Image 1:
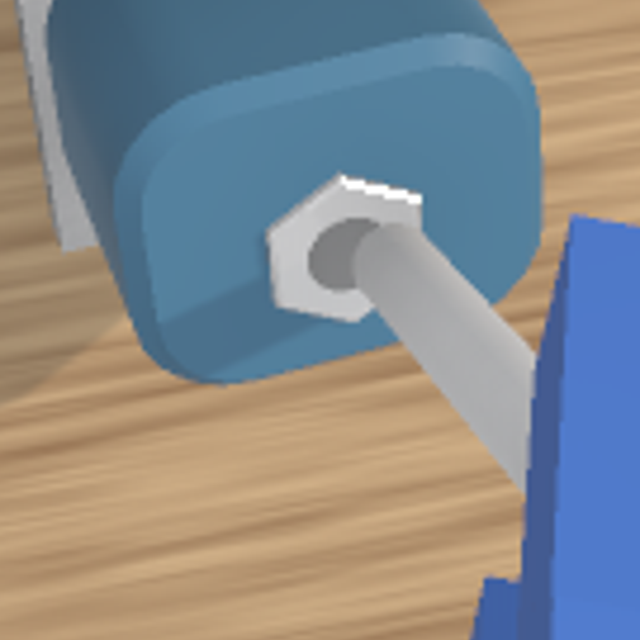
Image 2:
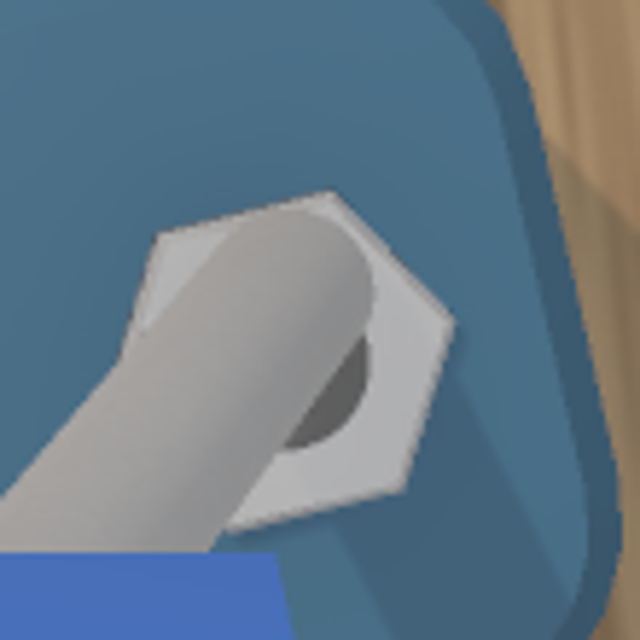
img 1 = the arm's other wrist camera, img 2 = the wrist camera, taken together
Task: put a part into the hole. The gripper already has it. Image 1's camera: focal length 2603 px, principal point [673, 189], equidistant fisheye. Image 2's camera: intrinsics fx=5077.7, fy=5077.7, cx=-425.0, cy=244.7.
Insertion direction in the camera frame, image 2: [0.00, -0.13, 0.99]
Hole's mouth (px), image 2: [282, 364]
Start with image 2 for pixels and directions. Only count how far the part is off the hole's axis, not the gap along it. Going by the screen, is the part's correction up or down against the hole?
The correction is down on the screen.
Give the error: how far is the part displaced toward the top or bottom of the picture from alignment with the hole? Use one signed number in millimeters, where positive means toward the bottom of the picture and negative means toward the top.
-3.3 mm
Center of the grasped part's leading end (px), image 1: [393, 263]
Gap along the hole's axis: 0.0014 m
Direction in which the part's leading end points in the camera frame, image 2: [0.33, -0.25, 0.91]
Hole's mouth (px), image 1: [349, 254]
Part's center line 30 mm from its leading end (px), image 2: [120, 507]
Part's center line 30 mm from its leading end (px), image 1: [490, 376]
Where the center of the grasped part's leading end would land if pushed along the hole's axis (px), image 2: [286, 284]
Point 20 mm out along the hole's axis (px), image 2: [359, 445]
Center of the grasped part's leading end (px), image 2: [291, 288]
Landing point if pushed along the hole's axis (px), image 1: [388, 254]
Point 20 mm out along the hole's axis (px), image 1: [431, 406]
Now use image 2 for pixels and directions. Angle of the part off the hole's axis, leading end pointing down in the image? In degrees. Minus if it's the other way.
-8
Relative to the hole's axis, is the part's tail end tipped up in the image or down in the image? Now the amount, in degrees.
Down, 8°
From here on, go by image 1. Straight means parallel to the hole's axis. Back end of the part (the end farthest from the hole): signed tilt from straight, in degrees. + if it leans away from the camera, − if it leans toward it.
-21°
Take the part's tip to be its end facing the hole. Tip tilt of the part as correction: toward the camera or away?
As correction, the tip should be tilted 21° toward the camera.
